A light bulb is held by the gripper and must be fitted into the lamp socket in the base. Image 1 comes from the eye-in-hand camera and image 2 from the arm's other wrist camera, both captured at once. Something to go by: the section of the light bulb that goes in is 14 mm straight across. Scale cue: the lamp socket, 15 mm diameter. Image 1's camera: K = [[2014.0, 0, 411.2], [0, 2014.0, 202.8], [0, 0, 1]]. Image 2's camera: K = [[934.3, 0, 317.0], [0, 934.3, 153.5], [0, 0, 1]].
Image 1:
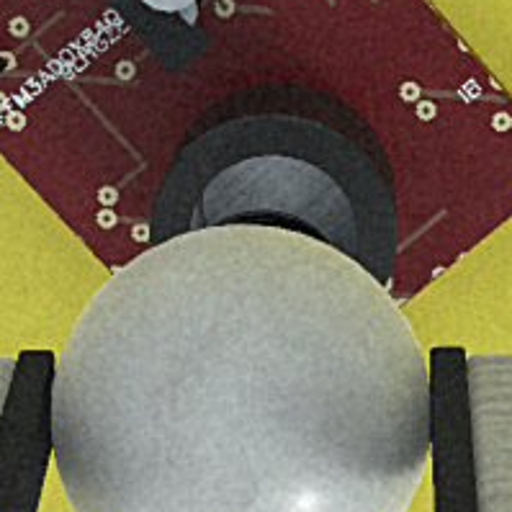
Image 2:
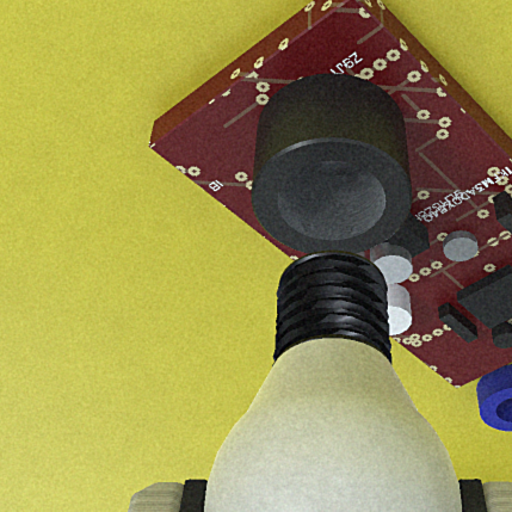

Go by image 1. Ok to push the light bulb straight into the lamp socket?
Yes. It's lined up and straight, so slide it straight in.
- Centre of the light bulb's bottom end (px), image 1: (264, 287)
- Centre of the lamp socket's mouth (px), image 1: (273, 236)
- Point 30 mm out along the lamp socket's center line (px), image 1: (254, 341)
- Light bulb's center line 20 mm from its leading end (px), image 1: (250, 366)
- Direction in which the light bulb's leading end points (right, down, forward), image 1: [-0.02, -0.25, 0.97]
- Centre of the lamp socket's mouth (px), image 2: (331, 202)
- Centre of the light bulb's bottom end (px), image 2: (332, 285)
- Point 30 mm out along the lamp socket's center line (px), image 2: (332, 382)
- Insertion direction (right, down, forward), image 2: [0.01, -0.64, 0.77]
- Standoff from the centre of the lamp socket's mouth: 15.5 mm
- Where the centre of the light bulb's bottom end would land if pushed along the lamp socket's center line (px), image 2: (331, 201)
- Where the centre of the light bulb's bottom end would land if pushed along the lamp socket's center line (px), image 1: (273, 238)
